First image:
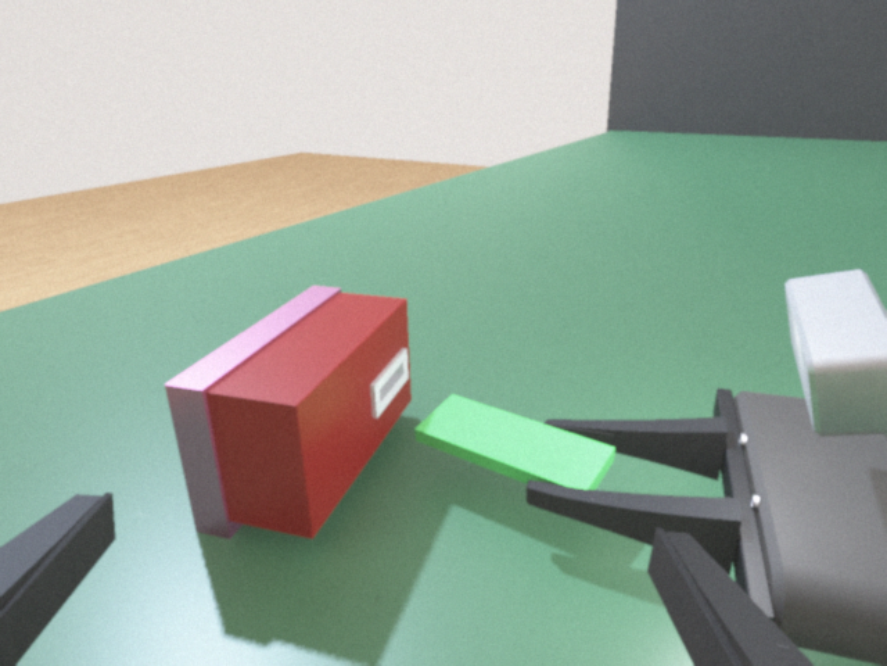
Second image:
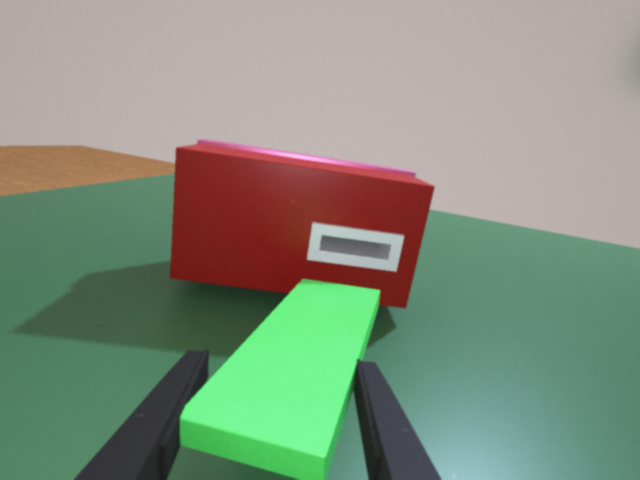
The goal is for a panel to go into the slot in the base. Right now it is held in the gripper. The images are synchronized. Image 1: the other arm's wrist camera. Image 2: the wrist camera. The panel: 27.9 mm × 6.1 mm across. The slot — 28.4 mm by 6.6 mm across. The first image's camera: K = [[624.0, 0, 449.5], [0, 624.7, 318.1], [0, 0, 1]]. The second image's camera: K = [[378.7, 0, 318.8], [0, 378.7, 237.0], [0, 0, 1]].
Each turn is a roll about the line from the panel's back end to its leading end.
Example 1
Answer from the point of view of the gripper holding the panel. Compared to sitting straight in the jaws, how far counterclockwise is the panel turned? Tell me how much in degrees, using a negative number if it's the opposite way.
2
